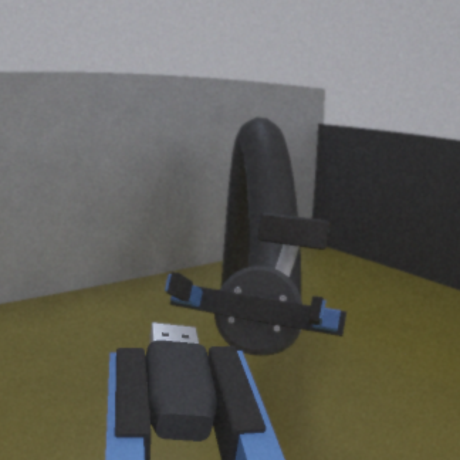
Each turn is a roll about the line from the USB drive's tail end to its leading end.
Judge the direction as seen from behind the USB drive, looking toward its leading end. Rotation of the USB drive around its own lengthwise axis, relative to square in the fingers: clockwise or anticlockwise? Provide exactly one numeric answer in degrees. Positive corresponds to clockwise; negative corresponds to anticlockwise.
7
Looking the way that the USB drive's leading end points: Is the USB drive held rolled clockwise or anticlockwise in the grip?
Clockwise
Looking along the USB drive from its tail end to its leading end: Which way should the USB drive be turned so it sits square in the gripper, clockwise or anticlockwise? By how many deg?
Anticlockwise, 7 deg
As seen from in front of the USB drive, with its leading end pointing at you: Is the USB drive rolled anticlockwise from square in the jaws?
Yes
